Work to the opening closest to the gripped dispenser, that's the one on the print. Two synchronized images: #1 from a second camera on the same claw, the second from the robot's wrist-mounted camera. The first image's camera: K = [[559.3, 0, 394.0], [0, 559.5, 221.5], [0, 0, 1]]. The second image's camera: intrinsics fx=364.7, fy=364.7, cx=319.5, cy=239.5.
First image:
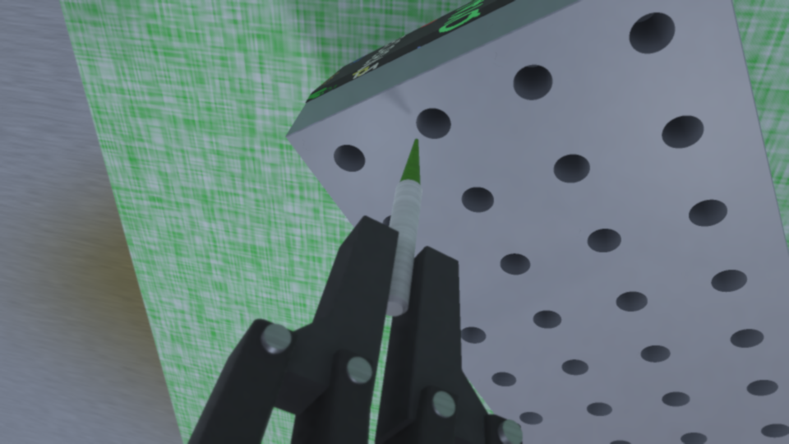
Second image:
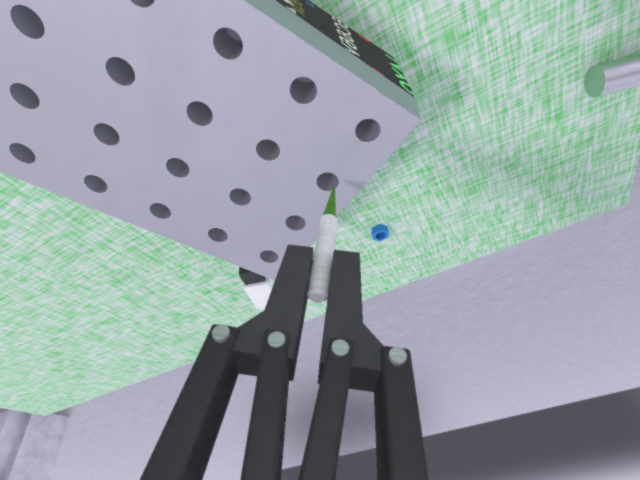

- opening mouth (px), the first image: [433, 123]
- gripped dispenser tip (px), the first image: [416, 140]
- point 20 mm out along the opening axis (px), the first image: [423, 160]
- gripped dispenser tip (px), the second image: [333, 188]
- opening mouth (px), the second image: [327, 181]
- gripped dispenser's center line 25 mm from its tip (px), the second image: [328, 224]
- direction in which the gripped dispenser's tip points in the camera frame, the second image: [0.12, -0.69, 0.72]
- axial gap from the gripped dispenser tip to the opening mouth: 8.3 mm
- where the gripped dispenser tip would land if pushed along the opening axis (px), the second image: [333, 177]
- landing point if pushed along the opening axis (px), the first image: [420, 125]
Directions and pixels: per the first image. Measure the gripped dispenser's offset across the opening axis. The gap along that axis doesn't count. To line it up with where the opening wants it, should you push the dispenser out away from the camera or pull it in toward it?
Pull in
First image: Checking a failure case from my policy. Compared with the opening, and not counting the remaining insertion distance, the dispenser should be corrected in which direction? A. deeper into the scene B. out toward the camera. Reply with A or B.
B
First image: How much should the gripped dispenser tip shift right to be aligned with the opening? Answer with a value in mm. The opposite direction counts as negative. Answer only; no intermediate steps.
3.5
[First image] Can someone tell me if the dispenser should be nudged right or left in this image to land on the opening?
It should be nudged right.
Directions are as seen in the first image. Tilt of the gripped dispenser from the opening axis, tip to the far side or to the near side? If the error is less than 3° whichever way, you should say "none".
none
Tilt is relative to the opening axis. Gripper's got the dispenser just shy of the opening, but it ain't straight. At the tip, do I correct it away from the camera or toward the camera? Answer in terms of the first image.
Away
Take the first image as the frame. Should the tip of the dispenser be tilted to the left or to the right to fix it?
The tip should be tilted to the right.
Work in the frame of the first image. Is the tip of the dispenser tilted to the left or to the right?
The tip is tilted to the left.
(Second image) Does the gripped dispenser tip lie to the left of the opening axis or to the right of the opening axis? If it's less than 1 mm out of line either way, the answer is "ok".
right
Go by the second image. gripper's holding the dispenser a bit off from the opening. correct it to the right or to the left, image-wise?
to the left
